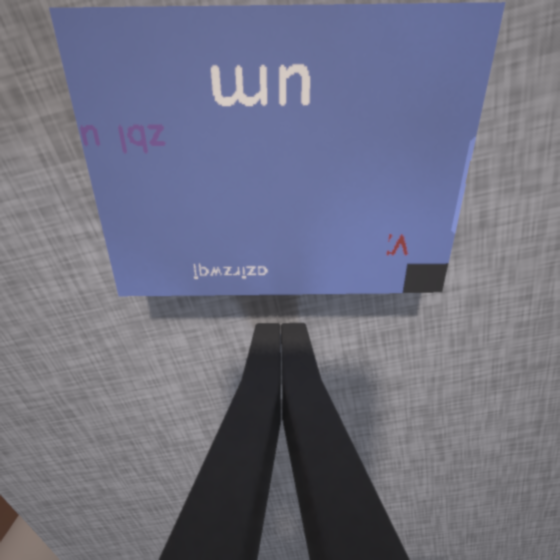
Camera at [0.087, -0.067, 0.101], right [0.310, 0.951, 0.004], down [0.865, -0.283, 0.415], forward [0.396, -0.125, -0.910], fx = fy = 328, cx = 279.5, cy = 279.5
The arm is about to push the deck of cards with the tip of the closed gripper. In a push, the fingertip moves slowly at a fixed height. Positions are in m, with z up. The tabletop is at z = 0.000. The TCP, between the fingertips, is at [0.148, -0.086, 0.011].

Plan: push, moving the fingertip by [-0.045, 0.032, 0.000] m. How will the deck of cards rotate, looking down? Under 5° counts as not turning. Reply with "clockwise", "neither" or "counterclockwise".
counterclockwise

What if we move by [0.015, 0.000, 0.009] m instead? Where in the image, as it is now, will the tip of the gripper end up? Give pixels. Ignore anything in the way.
[295, 397]

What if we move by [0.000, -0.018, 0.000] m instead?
[231, 357]

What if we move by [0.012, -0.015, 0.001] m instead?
[251, 382]

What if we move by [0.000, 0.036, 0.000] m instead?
[388, 314]
